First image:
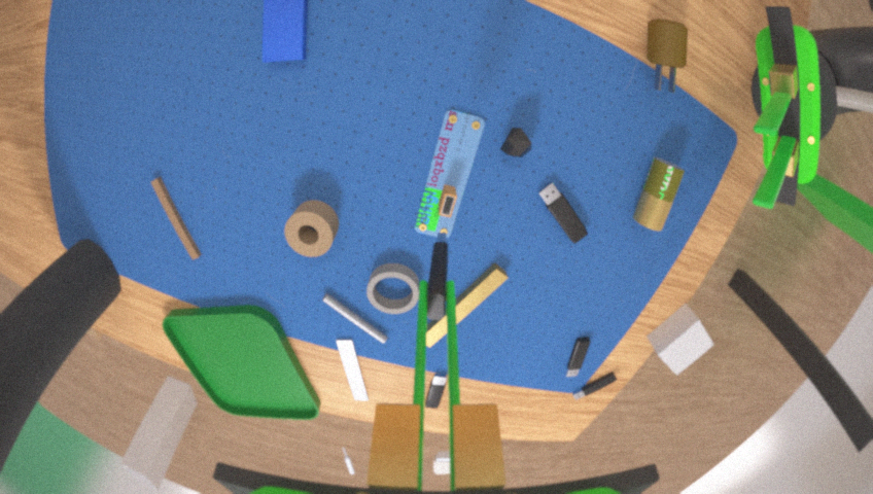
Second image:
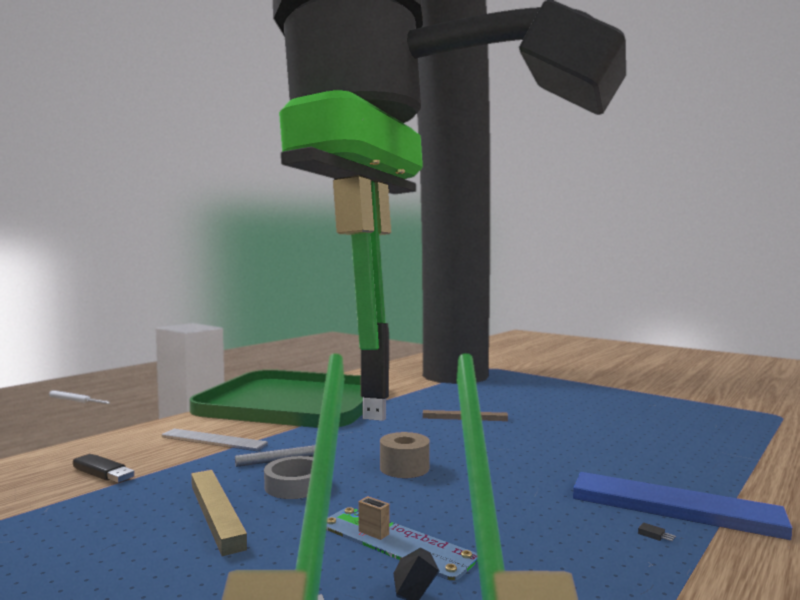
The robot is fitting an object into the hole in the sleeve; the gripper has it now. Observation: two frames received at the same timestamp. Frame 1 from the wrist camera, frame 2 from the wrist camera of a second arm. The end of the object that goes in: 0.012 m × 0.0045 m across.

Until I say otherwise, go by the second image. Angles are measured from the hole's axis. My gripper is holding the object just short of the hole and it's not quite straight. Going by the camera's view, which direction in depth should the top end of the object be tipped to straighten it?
Toward the camera

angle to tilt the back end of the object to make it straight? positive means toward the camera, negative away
+5°

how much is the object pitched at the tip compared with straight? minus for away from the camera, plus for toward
+5°

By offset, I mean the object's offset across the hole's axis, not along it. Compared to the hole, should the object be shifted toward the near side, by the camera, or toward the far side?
Toward the near side, 5.7 mm.

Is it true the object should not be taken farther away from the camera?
Yes
